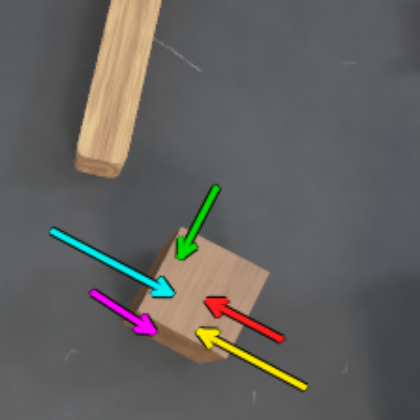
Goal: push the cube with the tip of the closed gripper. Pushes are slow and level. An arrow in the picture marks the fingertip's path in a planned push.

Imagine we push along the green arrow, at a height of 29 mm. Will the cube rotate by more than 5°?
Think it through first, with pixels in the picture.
The push goes from (216, 188) to (180, 256).
In the picture, it goes mostly down.
The center of mass is at (190, 299). Projected to the push's height, it's at (195, 296).
The push's line passes left of the center of mass.
Pushing down, left of the center of mass, turns it counterclockwise.
Answer: Yes
